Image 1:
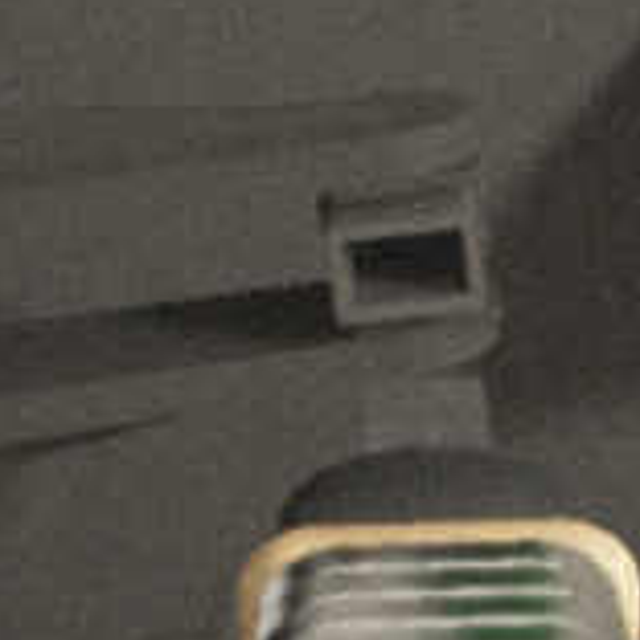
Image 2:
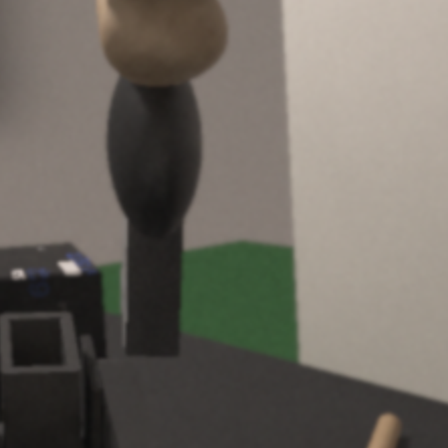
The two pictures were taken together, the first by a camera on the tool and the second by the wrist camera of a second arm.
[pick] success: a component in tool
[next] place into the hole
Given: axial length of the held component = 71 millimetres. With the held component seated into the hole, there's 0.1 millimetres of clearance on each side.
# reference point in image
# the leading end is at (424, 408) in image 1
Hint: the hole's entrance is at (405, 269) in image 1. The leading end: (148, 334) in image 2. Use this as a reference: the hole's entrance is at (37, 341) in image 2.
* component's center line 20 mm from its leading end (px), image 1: (430, 488)
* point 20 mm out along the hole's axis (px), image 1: (409, 335)
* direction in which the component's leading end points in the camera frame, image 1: [0.03, -0.27, 0.96]
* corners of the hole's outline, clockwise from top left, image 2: (10, 319), (60, 317), (67, 364), (13, 366)
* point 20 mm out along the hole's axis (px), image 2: (34, 206)
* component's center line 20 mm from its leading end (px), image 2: (151, 199)
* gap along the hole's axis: 0.5 mm
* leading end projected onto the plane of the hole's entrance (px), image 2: (148, 337)
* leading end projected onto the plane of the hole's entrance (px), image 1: (424, 407)
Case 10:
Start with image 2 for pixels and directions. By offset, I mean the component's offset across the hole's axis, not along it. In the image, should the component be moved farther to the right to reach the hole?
No
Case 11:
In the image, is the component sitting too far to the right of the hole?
Yes
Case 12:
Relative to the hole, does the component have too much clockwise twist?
Yes.
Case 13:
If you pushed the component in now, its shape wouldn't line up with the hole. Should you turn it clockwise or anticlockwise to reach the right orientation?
Turn it anticlockwise.
